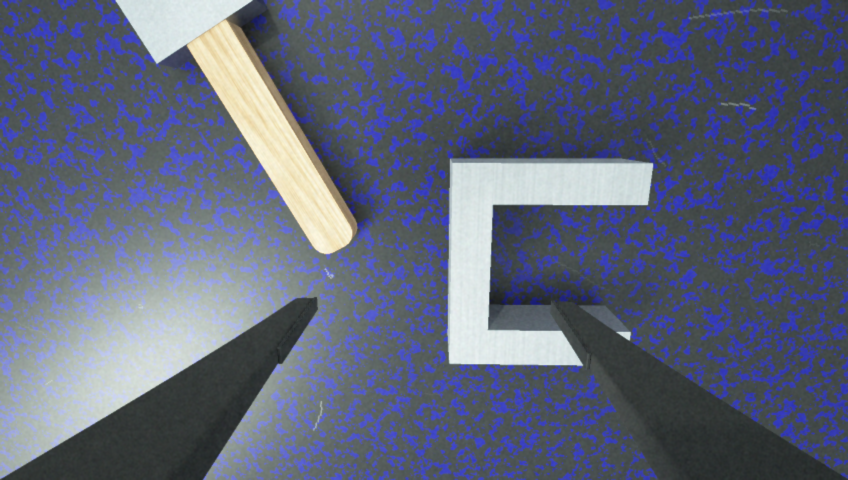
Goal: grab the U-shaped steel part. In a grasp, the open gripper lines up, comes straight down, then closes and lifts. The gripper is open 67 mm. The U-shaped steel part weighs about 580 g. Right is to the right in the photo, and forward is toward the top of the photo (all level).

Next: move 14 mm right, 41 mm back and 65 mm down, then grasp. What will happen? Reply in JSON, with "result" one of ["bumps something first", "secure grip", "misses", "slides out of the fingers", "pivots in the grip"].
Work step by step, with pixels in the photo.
Open fingertips: [391, 329] and [537, 332]
Their height above the table: 2 mm
Way in: a finger hits the U-shaped steel part at [551, 355].
Answer: {"result": "bumps something first"}
